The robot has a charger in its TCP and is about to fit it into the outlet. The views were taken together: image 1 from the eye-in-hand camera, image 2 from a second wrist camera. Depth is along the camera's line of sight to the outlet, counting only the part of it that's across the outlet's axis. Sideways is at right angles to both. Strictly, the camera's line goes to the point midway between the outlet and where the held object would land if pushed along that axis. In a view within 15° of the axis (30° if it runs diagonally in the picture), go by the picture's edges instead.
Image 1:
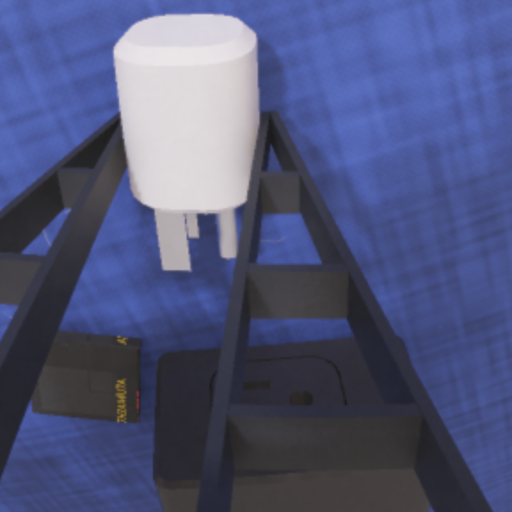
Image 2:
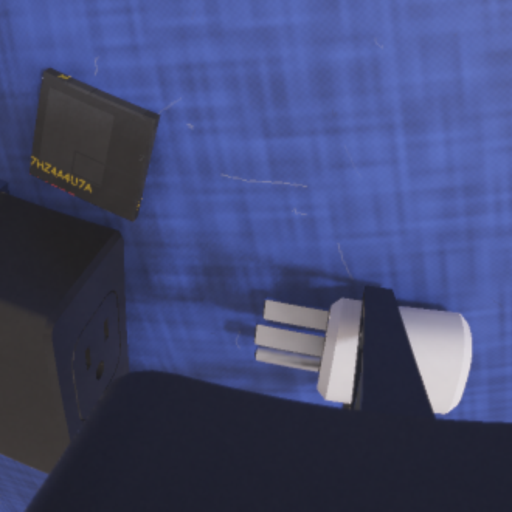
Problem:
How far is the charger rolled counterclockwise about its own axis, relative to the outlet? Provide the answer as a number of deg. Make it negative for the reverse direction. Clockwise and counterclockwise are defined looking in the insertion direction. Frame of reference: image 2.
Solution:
-7.9

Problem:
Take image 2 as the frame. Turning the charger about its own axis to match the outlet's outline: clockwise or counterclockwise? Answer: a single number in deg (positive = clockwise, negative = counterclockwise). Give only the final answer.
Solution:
-7.9

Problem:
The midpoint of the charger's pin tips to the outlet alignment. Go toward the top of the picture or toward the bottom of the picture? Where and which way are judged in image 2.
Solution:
Down

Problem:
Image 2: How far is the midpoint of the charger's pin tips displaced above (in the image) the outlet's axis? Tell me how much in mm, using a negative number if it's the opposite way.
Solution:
18

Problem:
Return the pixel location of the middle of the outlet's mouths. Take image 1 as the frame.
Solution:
(278, 401)

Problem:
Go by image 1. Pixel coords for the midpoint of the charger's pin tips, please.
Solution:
(204, 253)

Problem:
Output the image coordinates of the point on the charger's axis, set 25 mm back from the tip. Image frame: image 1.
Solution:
(194, 157)

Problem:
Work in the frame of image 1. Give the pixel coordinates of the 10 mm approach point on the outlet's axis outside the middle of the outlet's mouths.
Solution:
(276, 374)

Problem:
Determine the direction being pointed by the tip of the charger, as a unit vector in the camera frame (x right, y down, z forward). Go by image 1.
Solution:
[0.00, 0.92, 0.40]

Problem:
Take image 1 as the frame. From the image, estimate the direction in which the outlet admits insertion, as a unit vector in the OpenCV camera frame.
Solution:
[0.00, 0.92, 0.40]

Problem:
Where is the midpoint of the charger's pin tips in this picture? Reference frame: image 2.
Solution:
(257, 334)

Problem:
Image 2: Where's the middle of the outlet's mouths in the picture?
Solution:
(98, 356)

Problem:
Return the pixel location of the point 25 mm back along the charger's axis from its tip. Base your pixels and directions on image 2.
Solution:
(353, 351)

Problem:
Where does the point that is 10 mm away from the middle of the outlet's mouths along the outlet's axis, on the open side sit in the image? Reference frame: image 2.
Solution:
(132, 367)

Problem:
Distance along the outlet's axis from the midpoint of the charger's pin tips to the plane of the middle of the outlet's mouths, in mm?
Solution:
41 mm

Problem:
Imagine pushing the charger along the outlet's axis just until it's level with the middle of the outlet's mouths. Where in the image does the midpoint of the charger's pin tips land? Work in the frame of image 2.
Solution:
(110, 296)

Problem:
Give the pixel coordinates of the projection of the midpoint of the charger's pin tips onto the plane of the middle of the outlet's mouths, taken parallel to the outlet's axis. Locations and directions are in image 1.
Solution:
(218, 376)

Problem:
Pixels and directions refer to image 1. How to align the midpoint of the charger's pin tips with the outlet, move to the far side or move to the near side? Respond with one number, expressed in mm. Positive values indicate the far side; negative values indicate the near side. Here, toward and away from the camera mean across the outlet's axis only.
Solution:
-10
